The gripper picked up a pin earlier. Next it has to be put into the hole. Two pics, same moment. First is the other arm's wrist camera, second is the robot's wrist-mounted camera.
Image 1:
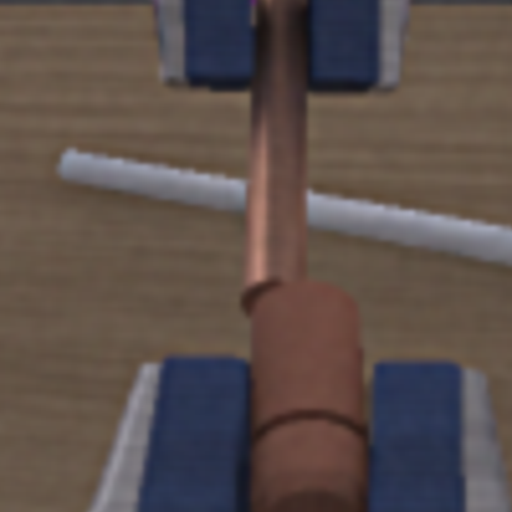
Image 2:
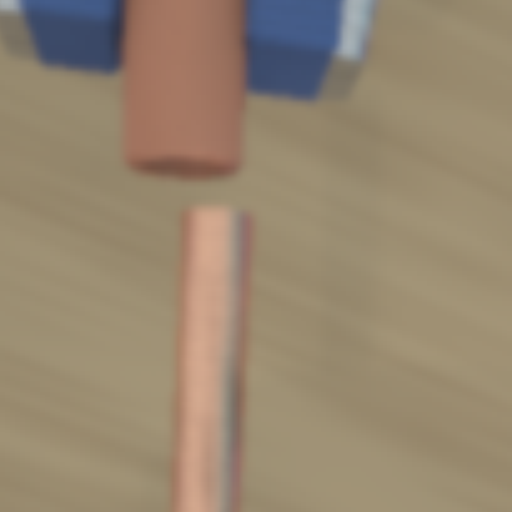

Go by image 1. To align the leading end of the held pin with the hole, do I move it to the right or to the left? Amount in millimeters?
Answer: 3.0 mm right
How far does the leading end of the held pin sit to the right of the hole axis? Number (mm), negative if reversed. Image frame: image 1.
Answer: -3.0
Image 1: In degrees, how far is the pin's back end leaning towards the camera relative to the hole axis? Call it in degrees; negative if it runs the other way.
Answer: -1
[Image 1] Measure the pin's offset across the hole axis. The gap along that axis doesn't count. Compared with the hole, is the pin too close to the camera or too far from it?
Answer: Too far
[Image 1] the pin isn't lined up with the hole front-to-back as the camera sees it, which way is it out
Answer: back, away from the camera
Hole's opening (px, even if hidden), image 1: (305,316)
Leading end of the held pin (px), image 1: (274,303)
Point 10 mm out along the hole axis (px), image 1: (303,246)
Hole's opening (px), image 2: (183,168)
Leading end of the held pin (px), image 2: (217,214)
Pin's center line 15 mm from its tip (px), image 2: (210,388)
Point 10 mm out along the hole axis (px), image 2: (181,287)
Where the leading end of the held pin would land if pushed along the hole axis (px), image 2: (218,173)
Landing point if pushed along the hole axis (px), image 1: (274,328)
